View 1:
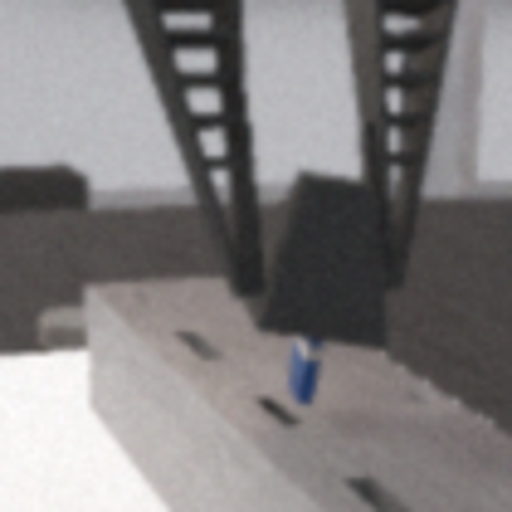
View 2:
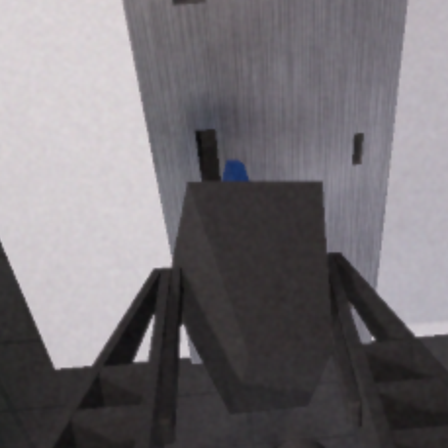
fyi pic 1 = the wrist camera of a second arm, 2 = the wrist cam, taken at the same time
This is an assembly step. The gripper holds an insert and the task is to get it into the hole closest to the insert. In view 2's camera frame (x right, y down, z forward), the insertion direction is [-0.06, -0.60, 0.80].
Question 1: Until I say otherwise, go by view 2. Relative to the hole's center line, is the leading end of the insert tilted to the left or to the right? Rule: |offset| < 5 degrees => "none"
Left

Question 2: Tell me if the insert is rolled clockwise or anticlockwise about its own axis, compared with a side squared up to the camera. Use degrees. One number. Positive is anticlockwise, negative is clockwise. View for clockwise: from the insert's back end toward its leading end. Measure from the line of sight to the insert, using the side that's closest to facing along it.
-21.2

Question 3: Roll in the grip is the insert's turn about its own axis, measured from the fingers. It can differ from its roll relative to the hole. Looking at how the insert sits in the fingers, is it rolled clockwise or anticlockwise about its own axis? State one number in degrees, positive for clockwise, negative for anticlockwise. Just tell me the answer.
14.5

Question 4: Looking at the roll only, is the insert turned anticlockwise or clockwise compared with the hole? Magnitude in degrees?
Clockwise, 14.5 degrees

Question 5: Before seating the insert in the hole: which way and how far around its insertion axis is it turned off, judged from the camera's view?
clockwise 14.5°

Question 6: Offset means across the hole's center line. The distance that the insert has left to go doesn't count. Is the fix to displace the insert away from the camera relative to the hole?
No
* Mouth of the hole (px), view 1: (277, 411)
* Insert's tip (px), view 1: (299, 396)
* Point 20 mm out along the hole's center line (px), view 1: (281, 306)
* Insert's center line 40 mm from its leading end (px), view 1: (337, 181)
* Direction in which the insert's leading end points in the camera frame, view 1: [-0.15, 0.94, 0.31]
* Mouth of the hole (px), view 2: (208, 162)
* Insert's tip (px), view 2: (226, 184)
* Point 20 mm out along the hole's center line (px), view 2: (211, 244)
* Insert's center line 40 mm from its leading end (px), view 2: (279, 379)
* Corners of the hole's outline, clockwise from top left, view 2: (194, 130), (215, 128), (222, 191), (202, 192)
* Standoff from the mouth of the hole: 3.6 mm
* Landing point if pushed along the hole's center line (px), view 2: (225, 171)
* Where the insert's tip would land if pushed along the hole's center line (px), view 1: (298, 414)
